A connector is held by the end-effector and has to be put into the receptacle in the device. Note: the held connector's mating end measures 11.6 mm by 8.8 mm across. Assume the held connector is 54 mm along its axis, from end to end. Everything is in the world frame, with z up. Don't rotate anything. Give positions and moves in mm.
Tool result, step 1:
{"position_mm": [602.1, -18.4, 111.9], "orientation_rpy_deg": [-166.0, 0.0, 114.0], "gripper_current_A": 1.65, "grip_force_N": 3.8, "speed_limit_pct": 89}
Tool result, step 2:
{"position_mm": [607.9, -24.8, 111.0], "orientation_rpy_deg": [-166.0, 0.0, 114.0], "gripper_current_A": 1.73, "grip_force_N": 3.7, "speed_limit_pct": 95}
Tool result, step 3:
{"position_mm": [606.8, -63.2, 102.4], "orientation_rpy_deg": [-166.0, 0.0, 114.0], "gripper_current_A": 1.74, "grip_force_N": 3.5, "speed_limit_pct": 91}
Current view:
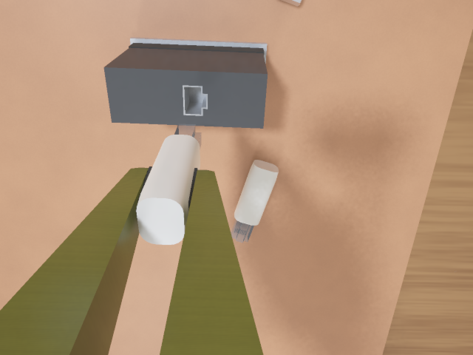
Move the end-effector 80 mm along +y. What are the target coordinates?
[606.8, 16.8, 102.4]
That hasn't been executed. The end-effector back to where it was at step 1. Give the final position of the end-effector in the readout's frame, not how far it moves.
[602.1, -18.4, 111.9]
